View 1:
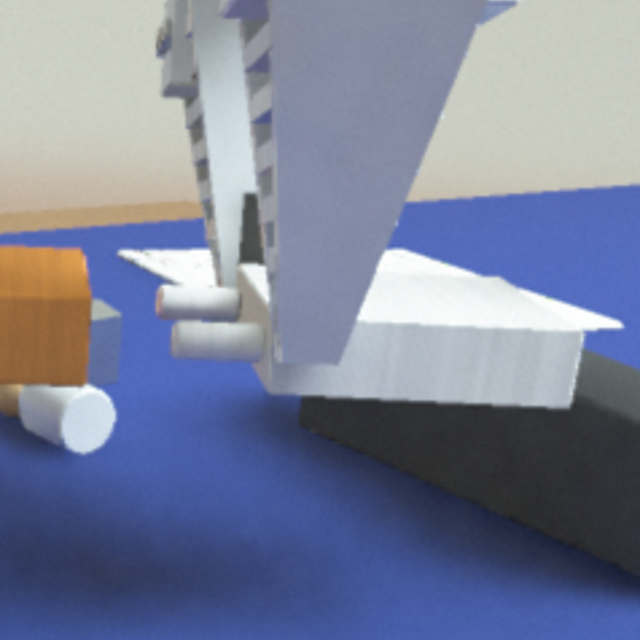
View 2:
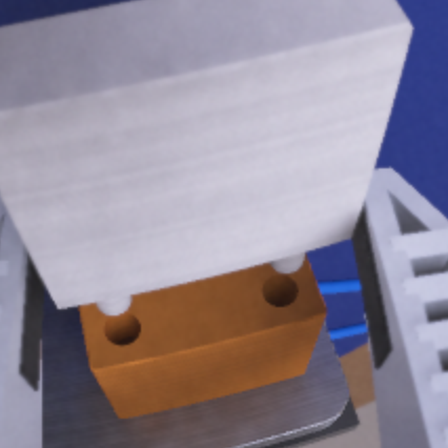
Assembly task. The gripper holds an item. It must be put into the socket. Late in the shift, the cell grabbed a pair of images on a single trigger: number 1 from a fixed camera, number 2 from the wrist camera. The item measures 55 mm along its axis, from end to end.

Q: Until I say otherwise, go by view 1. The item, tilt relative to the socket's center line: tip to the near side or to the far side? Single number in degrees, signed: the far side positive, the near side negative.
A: 0
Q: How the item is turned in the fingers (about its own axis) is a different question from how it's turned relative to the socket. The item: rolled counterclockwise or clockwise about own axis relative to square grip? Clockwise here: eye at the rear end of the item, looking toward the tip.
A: counterclockwise
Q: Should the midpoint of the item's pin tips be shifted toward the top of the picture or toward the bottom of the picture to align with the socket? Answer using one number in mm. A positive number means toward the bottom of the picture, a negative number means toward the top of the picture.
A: -0.3
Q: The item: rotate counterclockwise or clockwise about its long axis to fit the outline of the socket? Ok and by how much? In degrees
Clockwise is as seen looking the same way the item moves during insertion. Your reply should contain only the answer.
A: 0 degrees
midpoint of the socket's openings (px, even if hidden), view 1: [84, 314]
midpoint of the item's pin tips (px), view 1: [164, 320]
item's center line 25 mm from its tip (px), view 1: [330, 328]
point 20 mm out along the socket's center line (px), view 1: [217, 320]
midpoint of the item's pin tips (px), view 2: [201, 281]
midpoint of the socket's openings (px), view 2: [202, 310]
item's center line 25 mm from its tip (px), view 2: [196, 200]
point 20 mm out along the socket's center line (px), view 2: [199, 261]
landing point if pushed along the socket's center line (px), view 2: [202, 309]
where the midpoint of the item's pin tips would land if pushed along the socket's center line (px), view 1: [84, 316]
